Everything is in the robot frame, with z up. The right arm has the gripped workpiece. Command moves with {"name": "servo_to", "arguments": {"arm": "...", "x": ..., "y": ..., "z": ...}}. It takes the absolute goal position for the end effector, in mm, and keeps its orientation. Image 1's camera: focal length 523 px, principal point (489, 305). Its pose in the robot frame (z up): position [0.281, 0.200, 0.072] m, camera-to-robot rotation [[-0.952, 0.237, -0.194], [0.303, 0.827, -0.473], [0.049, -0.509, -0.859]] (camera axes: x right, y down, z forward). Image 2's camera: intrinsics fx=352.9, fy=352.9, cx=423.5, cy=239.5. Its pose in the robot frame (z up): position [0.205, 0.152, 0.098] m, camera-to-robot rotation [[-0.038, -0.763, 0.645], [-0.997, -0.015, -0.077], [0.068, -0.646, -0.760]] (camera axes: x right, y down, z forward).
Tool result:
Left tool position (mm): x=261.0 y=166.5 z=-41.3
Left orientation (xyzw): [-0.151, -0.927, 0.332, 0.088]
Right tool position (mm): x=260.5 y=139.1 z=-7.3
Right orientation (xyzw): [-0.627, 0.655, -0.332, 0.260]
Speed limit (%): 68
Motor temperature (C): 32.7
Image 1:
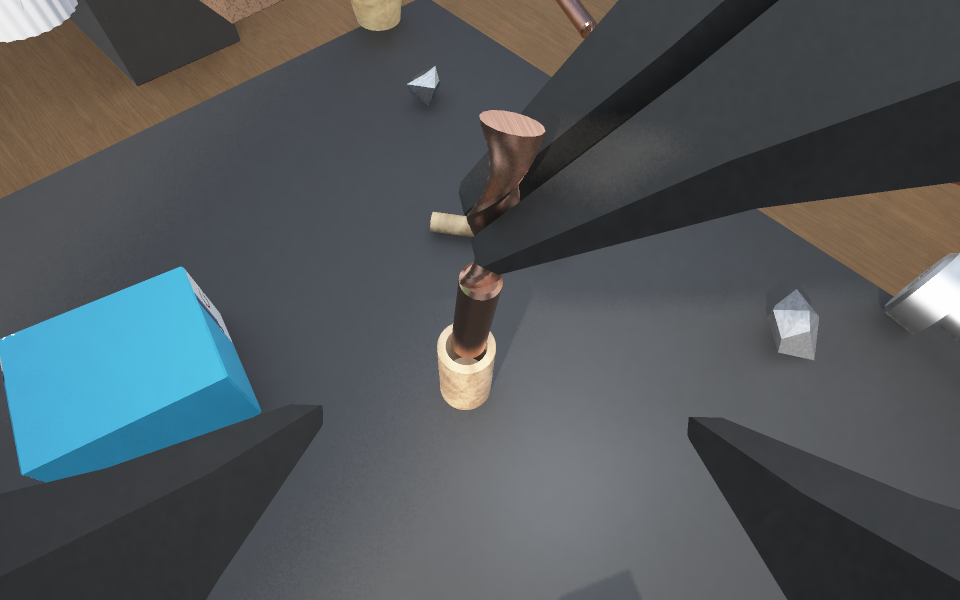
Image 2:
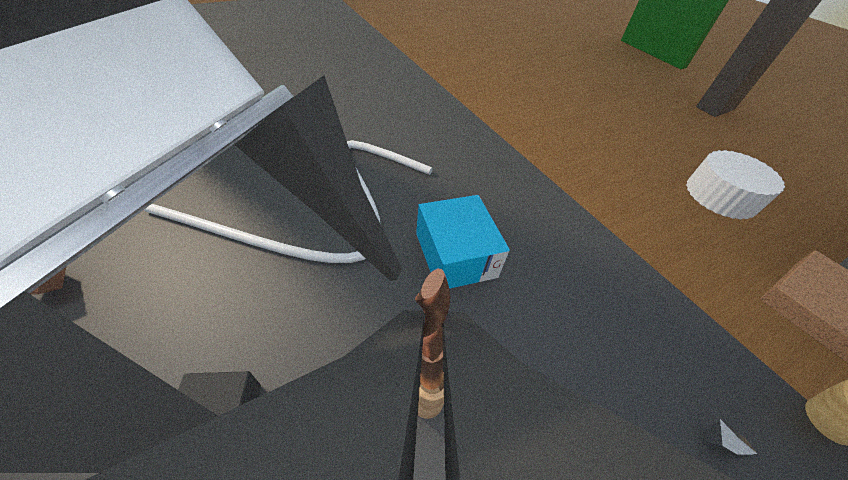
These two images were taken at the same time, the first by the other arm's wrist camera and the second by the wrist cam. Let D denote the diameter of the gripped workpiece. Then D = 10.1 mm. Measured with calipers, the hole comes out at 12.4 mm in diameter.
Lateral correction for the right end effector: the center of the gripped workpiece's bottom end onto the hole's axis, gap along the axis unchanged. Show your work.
Now at x=260.5 y=139.1 z=-7.3
Move by x=0.3 y=-0.7 z=0.0
x: 260.5 + 0.3 = 260.8
y: 139.1 - 0.7 = 138.4
z: -7.3 + 0.0 = -7.3
Answer: {"name": "servo_to", "arguments": {"arm": "right", "x": 260.8, "y": 138.4, "z": -7.3}}
